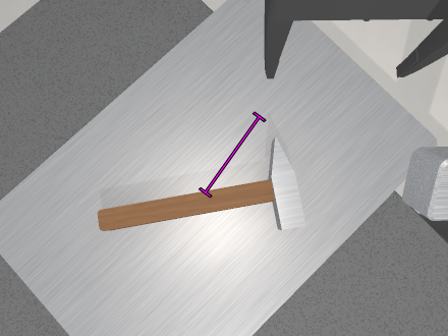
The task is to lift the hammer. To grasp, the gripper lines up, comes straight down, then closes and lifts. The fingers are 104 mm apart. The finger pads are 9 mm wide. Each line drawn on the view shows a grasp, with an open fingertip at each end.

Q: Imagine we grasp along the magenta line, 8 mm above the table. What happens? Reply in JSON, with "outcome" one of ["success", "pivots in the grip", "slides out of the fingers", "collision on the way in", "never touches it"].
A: {"outcome": "collision on the way in"}
